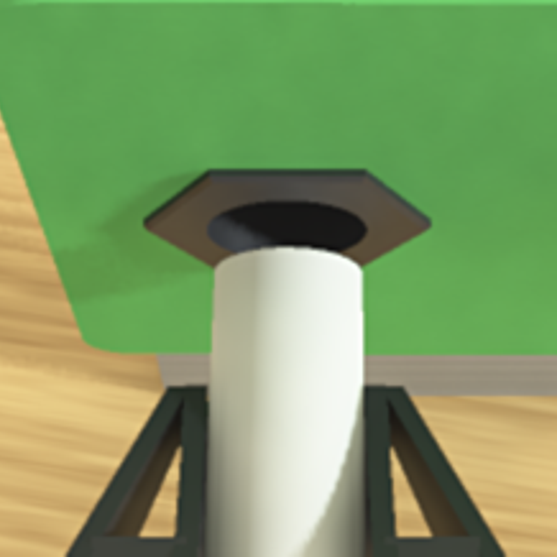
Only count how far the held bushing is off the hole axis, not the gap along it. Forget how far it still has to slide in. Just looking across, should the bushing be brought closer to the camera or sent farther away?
closer
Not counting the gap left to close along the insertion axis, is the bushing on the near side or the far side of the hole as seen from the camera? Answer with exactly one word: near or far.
far
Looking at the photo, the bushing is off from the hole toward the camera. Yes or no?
No
